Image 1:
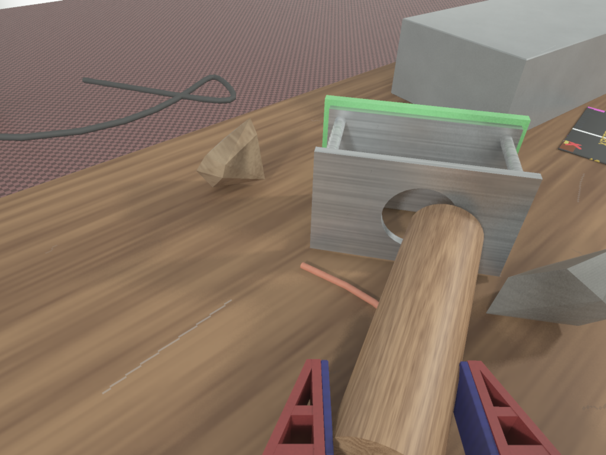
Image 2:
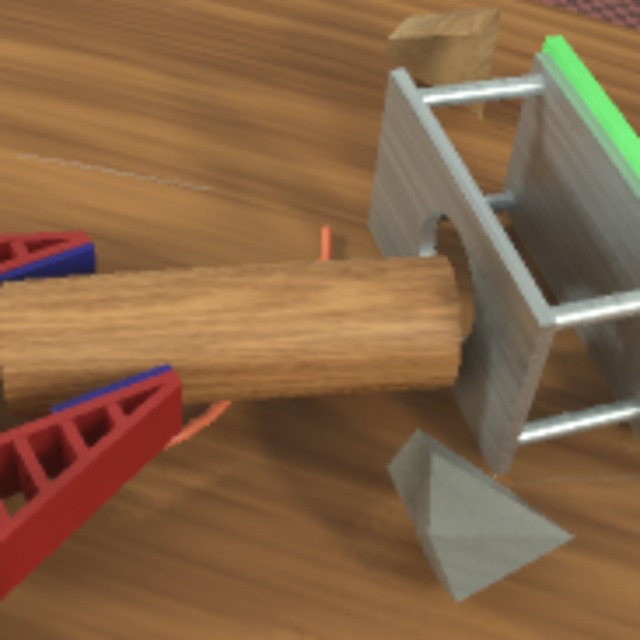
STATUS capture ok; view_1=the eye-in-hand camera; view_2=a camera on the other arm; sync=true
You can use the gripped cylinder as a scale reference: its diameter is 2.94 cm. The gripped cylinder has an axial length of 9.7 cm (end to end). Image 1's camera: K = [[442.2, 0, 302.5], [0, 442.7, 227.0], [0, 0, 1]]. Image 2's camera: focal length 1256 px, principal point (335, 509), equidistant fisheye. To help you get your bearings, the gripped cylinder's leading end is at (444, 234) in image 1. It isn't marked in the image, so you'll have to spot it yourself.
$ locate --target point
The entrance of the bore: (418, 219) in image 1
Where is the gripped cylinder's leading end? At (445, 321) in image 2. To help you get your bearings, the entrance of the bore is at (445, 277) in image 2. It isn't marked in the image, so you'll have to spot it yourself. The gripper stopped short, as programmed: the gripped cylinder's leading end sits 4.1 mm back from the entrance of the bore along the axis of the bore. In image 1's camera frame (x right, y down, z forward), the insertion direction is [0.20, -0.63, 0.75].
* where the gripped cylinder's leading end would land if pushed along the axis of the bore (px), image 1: (444, 227)
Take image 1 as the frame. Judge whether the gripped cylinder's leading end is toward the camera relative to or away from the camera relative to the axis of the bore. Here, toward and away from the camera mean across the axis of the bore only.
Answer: away
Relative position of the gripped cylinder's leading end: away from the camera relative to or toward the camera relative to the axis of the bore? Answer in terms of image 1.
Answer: away
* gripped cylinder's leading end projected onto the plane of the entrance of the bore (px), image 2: (462, 317)
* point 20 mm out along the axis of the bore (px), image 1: (419, 252)
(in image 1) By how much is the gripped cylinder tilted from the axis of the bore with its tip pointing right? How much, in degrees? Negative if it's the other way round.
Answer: +12
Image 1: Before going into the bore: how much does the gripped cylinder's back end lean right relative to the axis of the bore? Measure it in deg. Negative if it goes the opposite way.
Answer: -12
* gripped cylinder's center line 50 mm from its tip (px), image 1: (418, 329)
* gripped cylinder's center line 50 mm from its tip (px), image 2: (220, 333)
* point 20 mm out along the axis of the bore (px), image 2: (363, 292)
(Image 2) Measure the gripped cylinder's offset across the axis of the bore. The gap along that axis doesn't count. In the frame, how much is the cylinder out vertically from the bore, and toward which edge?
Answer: 9.7 mm, toward the bottom edge
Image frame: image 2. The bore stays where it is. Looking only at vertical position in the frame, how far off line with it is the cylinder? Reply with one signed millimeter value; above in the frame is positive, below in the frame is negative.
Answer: -9.7 mm
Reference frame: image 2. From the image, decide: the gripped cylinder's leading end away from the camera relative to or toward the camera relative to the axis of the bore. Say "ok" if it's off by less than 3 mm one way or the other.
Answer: toward
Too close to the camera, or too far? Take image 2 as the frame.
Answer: Too close.
